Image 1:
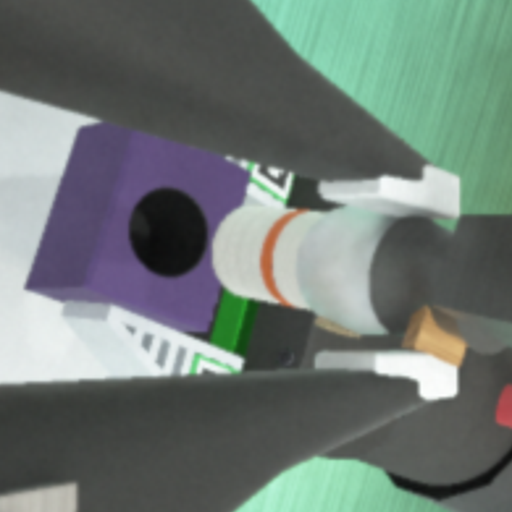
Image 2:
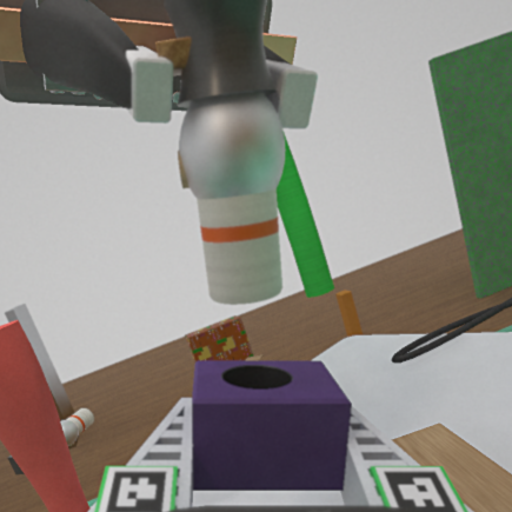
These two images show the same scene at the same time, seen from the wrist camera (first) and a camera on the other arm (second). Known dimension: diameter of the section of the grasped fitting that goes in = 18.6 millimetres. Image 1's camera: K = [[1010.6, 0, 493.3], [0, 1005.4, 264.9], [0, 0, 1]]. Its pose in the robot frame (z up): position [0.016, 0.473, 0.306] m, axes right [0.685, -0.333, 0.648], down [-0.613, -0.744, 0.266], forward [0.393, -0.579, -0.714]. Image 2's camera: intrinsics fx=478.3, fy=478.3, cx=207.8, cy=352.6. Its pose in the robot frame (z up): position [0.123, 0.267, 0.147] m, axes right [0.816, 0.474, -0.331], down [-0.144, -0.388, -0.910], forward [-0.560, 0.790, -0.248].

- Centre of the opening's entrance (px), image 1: [170, 232]
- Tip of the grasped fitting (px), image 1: [248, 250]
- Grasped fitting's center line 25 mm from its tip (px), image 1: [335, 263]
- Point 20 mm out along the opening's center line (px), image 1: [227, 227]
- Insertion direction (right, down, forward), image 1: [-0.78, 0.03, 0.63]
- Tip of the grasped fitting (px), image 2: [246, 293]
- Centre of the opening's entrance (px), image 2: [256, 376]
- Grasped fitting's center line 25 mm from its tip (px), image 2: [235, 190]
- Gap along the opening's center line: 23.7 mm
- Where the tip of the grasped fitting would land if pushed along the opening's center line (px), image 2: [244, 381]
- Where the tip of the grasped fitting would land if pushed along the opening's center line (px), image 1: [179, 255]
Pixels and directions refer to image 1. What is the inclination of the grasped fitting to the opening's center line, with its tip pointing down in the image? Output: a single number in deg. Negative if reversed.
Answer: -9
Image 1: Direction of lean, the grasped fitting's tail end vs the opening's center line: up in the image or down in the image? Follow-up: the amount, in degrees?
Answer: 9° down
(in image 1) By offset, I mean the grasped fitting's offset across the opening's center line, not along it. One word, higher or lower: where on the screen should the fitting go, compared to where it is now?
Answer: higher
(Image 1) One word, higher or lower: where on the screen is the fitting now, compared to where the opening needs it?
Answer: lower
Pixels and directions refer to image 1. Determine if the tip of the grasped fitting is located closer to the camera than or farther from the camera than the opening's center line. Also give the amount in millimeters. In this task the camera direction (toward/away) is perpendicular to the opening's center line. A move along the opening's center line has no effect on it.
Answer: 1.8 mm farther
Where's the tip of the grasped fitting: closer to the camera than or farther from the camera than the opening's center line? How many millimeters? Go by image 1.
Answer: 1.8 mm farther
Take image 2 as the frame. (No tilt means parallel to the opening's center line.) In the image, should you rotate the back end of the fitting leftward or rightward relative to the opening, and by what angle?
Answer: Rightward, 7°
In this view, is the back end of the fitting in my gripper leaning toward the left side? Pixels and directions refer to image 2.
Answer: Yes
